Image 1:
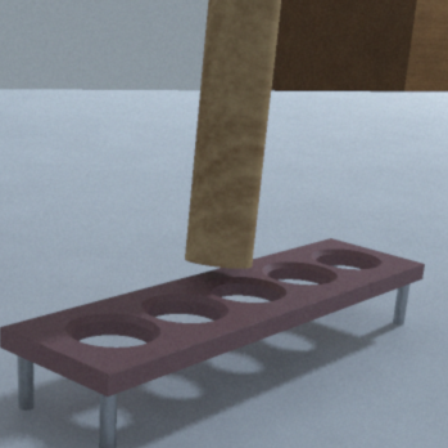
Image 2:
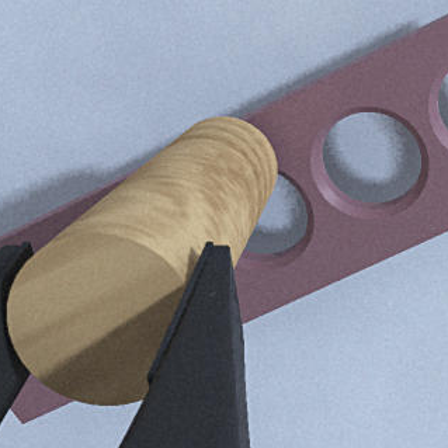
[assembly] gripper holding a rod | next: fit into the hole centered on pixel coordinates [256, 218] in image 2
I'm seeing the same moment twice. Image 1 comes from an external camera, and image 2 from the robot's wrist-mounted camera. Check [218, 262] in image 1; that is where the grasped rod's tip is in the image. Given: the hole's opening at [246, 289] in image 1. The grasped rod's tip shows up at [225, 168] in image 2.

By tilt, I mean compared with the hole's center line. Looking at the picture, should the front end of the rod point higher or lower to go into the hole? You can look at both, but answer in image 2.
higher
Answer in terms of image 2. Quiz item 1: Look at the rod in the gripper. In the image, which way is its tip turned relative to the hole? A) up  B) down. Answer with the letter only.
B
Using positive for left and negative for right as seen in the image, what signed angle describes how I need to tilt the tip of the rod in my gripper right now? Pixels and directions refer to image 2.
-6°
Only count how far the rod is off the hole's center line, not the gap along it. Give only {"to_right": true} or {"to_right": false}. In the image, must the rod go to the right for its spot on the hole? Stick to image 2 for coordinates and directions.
{"to_right": true}
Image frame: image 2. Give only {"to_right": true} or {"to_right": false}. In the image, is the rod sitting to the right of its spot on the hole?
{"to_right": false}
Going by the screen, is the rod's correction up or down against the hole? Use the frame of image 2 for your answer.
The correction is down on the screen.
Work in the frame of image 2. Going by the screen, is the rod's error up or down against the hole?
The error is up on the screen.
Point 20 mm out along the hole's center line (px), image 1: [250, 236]
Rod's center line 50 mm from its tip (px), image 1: [232, 125]
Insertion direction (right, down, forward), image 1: [-0.08, 0.91, 0.40]
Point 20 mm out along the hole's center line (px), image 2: [238, 248]
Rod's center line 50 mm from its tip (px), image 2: [187, 214]
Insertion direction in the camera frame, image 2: [0.00, -0.41, 0.91]
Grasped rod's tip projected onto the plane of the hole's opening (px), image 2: [230, 160]
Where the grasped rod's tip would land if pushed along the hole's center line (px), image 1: [217, 277]
